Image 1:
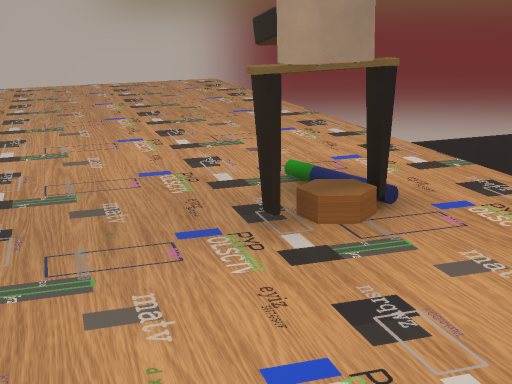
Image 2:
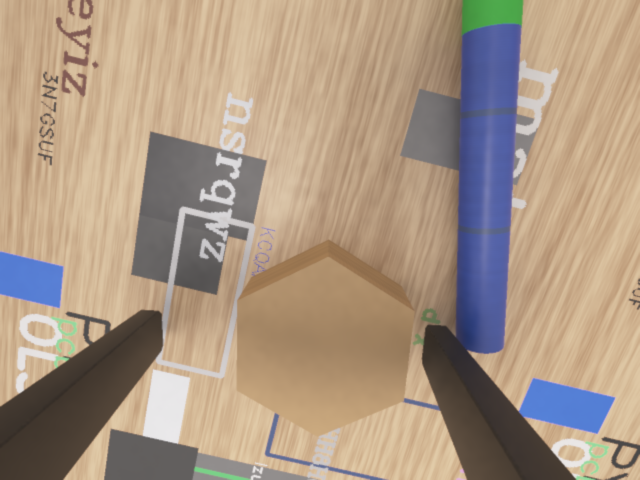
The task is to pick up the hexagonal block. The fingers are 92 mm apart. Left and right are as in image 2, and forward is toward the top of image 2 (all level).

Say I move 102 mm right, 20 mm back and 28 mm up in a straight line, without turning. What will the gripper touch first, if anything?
The marker
